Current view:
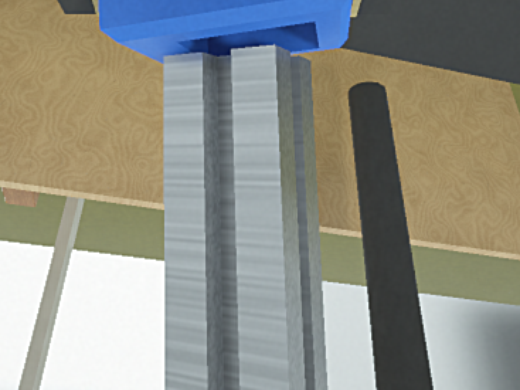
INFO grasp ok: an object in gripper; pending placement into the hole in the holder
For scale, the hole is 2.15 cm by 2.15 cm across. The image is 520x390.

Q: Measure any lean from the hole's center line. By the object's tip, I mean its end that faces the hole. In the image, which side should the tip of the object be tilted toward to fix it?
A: Left

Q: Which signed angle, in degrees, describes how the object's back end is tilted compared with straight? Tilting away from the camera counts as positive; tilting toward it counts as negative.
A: +2°

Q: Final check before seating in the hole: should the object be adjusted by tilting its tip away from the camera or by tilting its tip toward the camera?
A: It should be adjusted by tilting its tip 2° away from the camera.

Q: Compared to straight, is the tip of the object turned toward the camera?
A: Yes

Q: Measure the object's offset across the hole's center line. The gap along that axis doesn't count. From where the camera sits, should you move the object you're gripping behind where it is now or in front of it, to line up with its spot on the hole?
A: In front

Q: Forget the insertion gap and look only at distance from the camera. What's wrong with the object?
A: Too far from the camera.

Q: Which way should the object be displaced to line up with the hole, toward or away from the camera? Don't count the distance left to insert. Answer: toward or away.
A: toward

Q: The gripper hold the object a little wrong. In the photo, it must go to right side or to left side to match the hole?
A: Right side

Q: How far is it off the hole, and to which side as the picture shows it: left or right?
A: 2.6 mm to the left

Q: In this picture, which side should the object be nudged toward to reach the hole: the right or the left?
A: It should be nudged toward the right.
